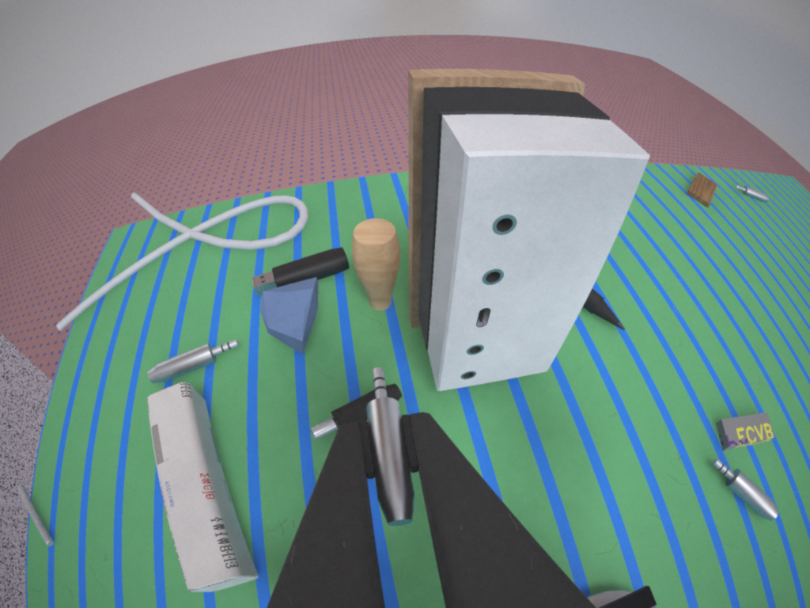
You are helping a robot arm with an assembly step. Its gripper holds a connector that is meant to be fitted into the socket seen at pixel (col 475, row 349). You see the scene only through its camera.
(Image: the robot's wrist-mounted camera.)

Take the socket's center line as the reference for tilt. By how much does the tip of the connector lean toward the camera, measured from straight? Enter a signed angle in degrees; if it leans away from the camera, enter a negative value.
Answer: -7°
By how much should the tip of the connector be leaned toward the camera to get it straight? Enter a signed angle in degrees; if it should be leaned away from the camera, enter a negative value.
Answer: 7°
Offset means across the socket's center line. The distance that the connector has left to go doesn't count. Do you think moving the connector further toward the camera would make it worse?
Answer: Yes
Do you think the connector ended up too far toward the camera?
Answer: Yes
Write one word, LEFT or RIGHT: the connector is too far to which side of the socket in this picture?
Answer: LEFT
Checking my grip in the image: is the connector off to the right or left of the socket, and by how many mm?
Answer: Left, 32.8 mm
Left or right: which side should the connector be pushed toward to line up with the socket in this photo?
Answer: right
